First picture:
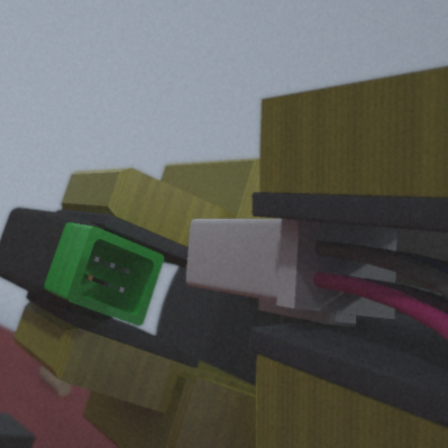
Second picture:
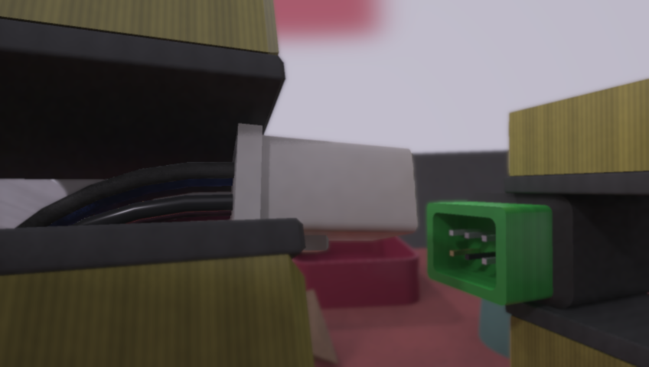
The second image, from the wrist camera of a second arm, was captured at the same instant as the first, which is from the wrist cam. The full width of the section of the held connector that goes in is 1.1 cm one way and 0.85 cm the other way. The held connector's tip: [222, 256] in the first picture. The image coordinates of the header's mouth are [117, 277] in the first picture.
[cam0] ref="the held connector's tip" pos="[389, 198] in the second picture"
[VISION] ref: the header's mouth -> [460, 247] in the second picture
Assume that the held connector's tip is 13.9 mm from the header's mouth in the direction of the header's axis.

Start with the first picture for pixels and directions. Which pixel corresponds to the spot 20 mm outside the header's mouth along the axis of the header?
[218, 309]

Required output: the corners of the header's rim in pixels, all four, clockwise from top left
[96, 237], [155, 261], [138, 316], [76, 294]

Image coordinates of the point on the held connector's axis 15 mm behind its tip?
[329, 265]

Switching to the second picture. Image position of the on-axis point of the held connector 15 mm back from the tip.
[252, 192]

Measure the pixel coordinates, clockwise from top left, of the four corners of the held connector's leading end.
[367, 174], [413, 145], [420, 232], [370, 241]

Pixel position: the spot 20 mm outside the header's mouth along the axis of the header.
[324, 258]

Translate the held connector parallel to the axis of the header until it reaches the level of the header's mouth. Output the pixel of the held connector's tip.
[486, 197]

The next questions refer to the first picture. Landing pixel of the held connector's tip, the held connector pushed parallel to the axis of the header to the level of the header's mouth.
[153, 243]

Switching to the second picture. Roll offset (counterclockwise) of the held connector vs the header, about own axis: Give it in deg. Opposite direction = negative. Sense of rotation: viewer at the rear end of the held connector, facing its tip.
+13

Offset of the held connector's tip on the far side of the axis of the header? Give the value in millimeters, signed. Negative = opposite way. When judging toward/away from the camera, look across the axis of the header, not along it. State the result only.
-5.2

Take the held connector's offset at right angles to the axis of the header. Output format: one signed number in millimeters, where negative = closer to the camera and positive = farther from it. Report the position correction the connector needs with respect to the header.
5.2

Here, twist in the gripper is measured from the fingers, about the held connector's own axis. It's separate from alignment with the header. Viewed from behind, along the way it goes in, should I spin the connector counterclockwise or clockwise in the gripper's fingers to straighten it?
counterclockwise

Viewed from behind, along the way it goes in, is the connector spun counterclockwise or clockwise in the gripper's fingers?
clockwise

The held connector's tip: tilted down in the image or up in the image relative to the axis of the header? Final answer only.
down

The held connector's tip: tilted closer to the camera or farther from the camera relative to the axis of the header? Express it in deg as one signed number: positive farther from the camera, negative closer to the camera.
-4

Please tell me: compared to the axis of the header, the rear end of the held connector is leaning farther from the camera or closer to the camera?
farther
